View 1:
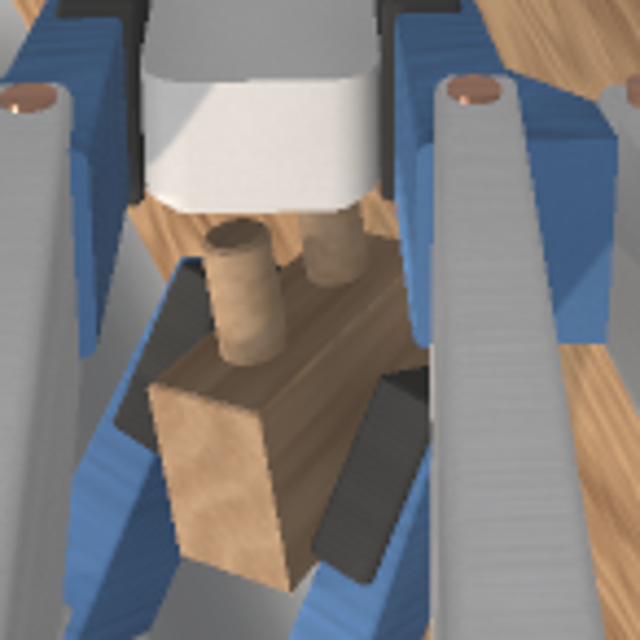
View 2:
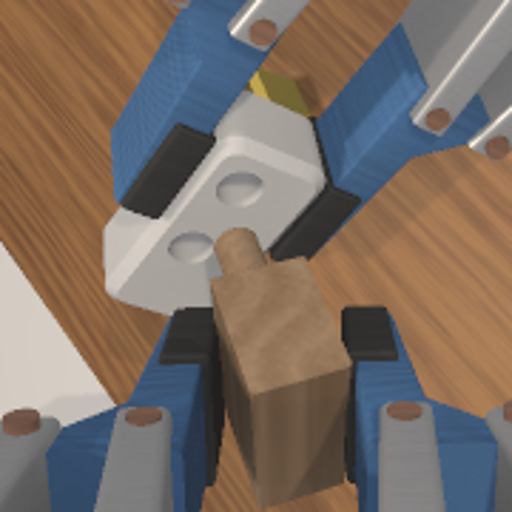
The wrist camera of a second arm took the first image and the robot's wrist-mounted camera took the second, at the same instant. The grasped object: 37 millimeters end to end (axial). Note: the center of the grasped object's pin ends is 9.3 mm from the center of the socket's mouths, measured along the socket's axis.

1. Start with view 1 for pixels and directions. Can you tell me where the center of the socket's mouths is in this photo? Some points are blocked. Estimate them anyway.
(236, 134)
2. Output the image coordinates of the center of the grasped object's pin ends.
(279, 196)
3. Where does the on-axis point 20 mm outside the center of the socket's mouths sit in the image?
(239, 288)
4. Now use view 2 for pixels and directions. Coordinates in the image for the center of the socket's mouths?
(215, 219)
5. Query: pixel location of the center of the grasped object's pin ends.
(236, 272)
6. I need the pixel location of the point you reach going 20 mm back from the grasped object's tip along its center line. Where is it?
(270, 359)
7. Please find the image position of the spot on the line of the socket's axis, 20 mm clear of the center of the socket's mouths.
(226, 304)
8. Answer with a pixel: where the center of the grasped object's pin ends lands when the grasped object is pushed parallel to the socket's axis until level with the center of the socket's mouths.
(231, 234)
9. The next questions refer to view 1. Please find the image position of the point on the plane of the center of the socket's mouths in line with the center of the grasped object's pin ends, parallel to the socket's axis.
(278, 124)
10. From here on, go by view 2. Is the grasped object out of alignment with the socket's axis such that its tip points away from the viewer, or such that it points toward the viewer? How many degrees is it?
1.0° toward
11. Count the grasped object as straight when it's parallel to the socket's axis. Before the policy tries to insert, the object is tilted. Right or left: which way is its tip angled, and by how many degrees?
Left, 9.6 degrees
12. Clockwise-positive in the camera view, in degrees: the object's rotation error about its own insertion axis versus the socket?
-35.3°
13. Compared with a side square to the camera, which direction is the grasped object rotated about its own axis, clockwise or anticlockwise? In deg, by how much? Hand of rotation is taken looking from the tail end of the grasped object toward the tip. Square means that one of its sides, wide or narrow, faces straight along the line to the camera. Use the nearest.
10.3° clockwise
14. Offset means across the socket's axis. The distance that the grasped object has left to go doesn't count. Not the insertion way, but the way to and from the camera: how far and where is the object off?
4.4 mm too far from the camera
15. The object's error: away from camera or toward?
Away from the camera.
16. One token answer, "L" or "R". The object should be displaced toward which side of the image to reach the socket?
L
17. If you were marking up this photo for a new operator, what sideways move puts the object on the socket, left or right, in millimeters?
Left, 2.5 mm
